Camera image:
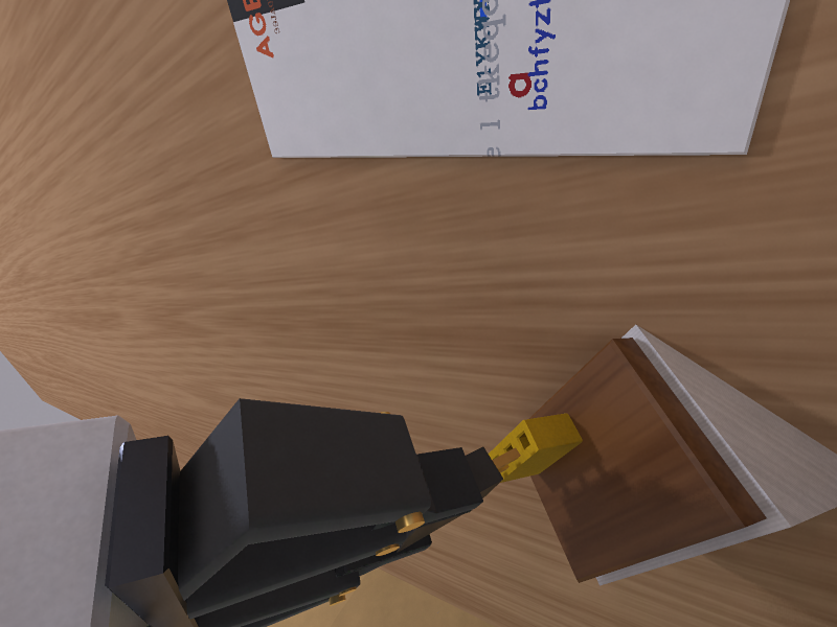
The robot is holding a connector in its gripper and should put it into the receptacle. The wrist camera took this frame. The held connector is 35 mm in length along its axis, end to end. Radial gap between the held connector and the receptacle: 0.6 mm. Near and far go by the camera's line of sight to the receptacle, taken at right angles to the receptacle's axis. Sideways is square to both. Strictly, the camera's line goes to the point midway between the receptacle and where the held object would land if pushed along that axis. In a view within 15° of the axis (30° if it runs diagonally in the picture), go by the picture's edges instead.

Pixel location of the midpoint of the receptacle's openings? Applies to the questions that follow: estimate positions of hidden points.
[510, 453]

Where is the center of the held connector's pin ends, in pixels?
[505, 464]

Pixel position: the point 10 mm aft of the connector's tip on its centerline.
[477, 479]

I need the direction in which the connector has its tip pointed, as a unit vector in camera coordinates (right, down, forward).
[0.85, -0.24, 0.46]

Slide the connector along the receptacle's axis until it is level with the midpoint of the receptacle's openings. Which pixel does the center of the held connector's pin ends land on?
[515, 462]

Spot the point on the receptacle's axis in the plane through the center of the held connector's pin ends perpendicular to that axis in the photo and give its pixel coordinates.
[499, 455]

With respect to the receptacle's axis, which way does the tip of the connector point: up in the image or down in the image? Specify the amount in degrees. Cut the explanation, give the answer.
Up, 13°

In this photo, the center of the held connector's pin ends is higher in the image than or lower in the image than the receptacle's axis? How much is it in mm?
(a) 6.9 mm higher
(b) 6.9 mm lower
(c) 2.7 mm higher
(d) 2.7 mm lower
d

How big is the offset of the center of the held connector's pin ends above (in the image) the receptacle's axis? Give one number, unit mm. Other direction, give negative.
-2.7

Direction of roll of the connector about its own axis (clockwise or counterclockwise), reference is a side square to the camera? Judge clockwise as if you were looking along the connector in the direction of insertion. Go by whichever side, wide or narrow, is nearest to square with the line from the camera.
Counterclockwise

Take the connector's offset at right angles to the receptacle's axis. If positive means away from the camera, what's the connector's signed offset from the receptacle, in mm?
-1.7 mm

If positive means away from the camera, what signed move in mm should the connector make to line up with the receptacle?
+1.7 mm
